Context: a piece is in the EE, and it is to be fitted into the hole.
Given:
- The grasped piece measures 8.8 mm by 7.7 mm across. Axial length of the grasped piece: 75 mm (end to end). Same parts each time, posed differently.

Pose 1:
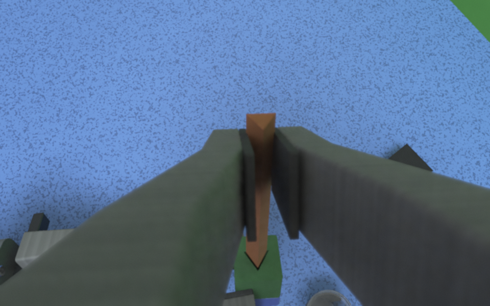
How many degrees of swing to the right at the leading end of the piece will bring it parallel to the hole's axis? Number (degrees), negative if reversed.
0
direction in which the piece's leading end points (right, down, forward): [0.00, 0.72, 0.69]

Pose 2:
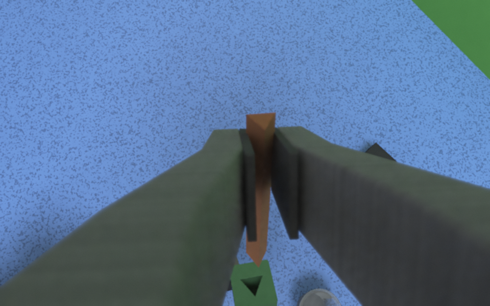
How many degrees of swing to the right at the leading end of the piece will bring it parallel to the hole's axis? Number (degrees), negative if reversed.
2
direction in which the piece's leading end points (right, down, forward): [0.00, 0.72, 0.69]

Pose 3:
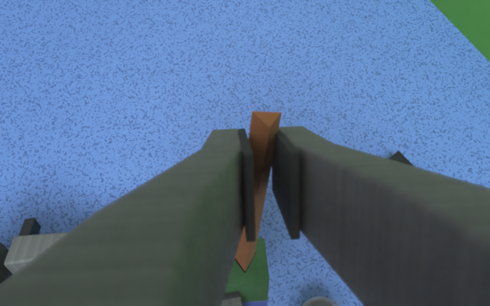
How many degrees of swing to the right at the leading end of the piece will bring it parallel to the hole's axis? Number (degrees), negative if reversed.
6
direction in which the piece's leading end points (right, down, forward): [-0.09, 0.75, 0.66]

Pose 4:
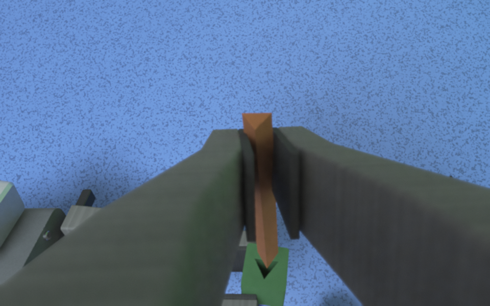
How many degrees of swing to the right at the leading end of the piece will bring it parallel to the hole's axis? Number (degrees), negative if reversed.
-5
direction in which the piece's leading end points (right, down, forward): [0.09, 0.73, 0.68]

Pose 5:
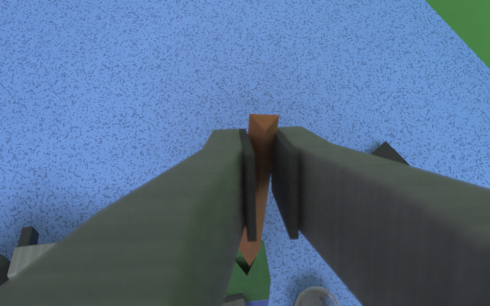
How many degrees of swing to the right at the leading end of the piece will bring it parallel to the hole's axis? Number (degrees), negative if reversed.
3
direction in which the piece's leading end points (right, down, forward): [-0.05, 0.71, 0.70]

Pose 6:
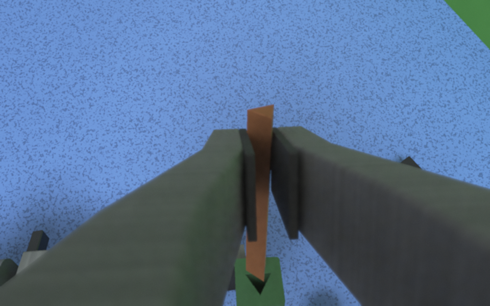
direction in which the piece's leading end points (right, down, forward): [0.00, 0.82, 0.58]

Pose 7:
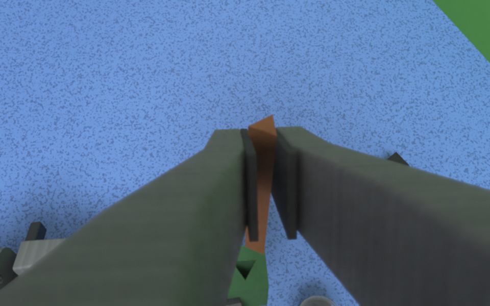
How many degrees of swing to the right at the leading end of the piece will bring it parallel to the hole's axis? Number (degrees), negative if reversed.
1
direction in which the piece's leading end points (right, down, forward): [-0.01, 0.65, 0.76]

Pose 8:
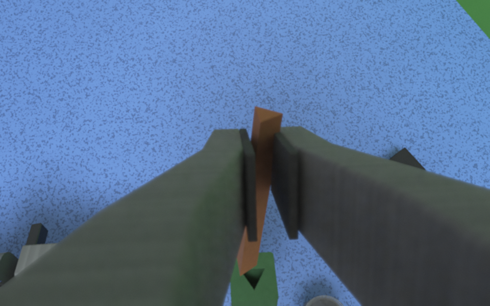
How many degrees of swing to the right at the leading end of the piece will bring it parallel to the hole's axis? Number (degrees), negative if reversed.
5
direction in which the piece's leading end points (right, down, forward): [-0.08, 0.78, 0.62]
